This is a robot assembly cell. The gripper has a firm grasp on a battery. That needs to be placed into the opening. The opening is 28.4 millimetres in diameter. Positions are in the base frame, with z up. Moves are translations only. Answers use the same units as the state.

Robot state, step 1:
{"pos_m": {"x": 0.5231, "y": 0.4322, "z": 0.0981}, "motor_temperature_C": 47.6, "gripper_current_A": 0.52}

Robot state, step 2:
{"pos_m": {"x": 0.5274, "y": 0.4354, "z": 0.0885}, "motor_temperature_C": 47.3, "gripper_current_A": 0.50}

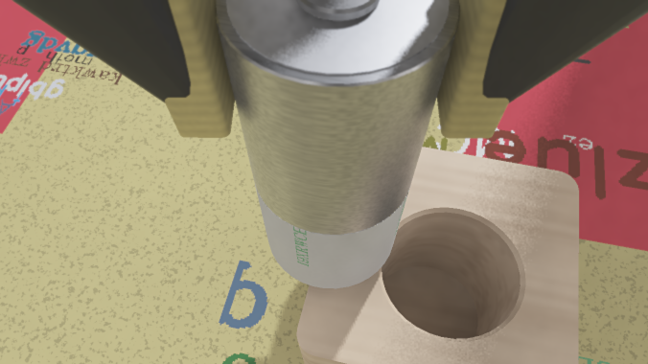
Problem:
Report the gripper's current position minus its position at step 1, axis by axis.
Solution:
{"x": 0.0043, "y": 0.0032, "z": -0.0096}
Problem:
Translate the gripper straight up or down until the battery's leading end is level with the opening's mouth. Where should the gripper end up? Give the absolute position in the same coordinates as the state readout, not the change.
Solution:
{"x": 0.5274, "y": 0.4354, "z": 0.0856}
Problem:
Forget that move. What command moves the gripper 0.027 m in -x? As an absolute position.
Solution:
{"x": 0.5004, "y": 0.4354, "z": 0.0885}
